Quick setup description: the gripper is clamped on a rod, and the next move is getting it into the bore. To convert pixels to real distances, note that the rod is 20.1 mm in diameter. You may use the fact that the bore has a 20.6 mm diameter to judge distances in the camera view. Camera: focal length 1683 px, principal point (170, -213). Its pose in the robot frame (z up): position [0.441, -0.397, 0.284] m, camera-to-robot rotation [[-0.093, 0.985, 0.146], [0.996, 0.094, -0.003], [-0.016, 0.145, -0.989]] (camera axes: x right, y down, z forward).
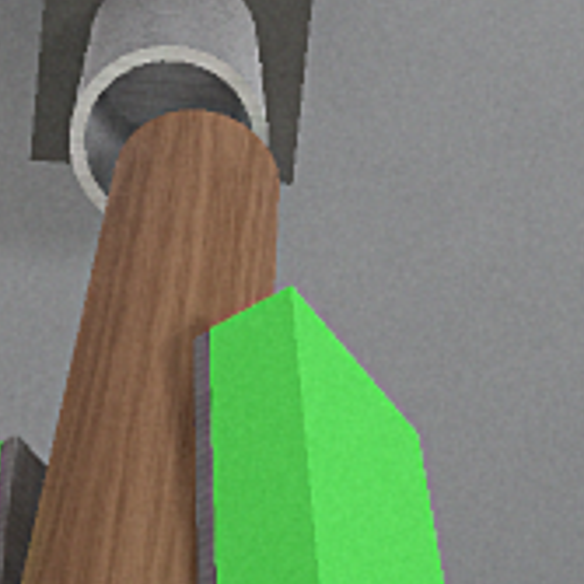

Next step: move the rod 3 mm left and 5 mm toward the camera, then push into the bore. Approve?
No. Tilt the rod's back end 4° right and 9° toward the camera, pivoting on its leading end. Then make that move, and guide it straight in.
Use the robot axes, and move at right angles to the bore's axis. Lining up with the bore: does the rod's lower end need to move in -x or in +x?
-x
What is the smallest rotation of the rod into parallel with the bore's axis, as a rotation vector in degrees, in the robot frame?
[-3, -10, 0]
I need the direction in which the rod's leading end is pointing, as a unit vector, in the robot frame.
[-0.17, 0.05, -0.98]
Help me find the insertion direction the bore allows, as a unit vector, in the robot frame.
[0.00, 0.00, -1.00]
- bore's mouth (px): (168, 142)
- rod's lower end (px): (196, 184)
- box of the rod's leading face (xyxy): [113, 109, 279, 256]
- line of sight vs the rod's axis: 31°
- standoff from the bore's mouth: 2 mm
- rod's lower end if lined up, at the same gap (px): (168, 147)
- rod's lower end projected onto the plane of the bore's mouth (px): (196, 178)
